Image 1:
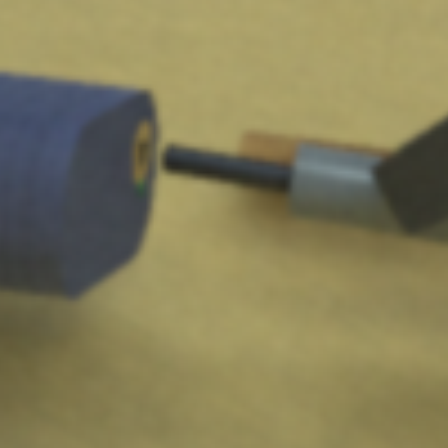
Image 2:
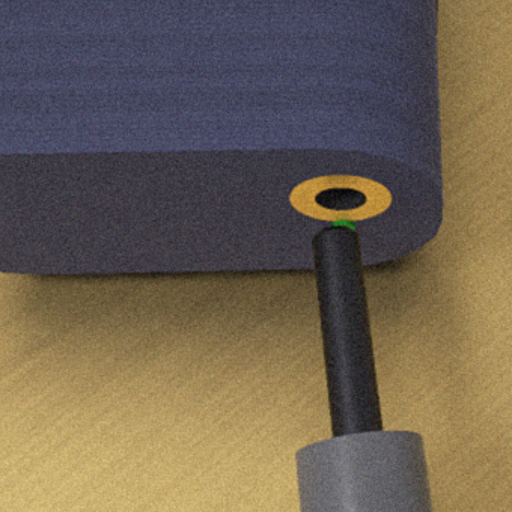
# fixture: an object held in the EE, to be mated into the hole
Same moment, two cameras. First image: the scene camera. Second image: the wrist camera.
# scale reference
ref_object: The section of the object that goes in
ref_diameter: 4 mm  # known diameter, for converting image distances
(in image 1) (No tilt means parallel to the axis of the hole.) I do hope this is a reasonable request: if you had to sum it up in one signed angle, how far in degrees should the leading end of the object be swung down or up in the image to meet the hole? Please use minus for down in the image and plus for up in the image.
-3°
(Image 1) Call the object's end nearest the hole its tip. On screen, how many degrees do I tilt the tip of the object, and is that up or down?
3°, down
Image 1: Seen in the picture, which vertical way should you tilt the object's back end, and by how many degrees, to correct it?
Up, 3°
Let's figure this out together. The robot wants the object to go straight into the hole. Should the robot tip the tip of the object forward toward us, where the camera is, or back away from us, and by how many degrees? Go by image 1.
Back away from us, 7 degrees.
